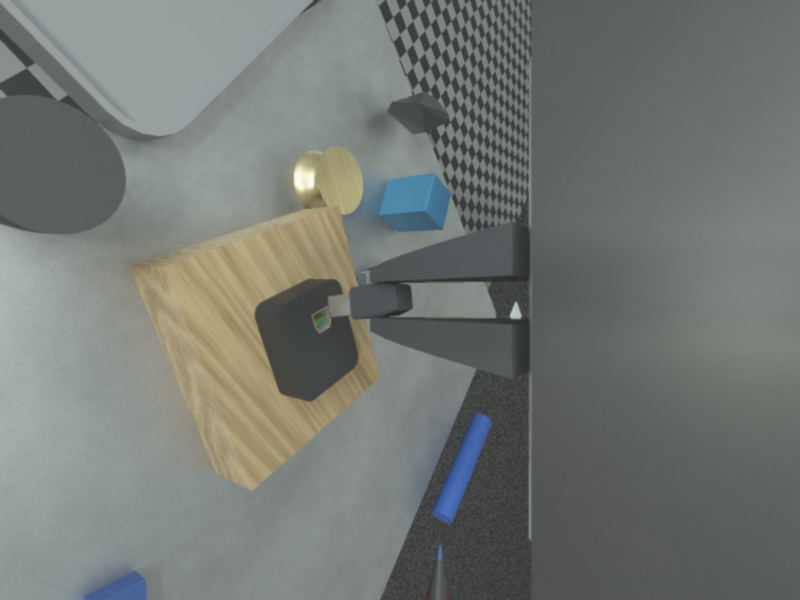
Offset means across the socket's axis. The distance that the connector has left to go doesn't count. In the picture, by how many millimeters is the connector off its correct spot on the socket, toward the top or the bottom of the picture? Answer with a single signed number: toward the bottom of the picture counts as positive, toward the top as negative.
-5.5 mm
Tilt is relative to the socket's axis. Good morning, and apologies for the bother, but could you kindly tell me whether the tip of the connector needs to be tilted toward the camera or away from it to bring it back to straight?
Toward
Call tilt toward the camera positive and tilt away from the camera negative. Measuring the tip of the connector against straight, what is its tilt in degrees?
-4°
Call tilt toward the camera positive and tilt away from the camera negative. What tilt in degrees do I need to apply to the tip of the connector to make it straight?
+4°
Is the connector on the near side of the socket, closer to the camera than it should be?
Yes
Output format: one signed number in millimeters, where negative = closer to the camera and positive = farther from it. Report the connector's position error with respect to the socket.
-6.8
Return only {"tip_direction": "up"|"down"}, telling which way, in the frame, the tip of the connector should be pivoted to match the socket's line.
{"tip_direction": "up"}
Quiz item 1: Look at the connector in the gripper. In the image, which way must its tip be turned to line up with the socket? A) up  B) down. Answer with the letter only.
A
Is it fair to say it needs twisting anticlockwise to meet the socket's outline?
Yes
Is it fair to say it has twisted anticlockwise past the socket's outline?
No
